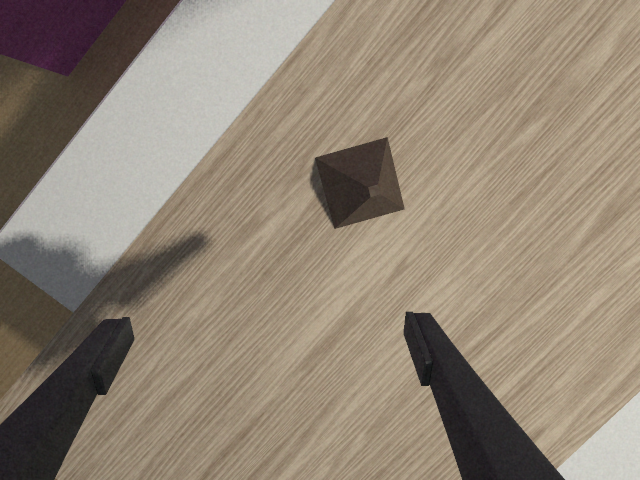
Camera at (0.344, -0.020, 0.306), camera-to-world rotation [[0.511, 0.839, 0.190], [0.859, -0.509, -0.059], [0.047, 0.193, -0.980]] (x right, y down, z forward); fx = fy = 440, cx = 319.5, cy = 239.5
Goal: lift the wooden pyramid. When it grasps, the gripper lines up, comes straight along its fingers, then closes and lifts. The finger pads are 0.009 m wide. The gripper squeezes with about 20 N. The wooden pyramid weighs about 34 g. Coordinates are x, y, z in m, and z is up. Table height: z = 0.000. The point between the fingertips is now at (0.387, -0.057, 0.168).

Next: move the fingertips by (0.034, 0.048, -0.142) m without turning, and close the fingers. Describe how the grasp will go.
The fingers miss it, and close on air.
